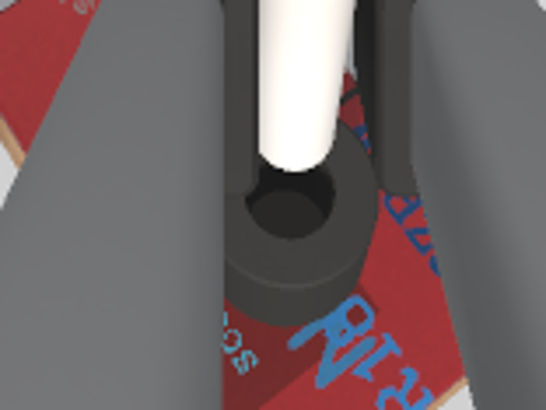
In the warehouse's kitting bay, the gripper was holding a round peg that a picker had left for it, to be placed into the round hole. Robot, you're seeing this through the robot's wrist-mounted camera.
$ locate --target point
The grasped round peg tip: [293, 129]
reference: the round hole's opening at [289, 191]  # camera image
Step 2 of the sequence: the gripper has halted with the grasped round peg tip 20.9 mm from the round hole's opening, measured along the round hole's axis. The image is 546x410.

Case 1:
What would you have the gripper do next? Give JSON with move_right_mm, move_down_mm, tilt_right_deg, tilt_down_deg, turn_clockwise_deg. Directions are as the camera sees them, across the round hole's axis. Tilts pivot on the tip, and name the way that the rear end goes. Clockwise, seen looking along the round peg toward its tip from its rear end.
{"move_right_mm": 0.1, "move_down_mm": 0.7, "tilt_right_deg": 0, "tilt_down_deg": 0, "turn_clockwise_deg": 0}
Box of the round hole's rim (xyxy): [243, 144, 335, 239]
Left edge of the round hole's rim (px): [243, 191]
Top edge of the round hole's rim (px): [288, 144]
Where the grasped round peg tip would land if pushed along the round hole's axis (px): [288, 184]
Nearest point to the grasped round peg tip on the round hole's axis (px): [295, 136]
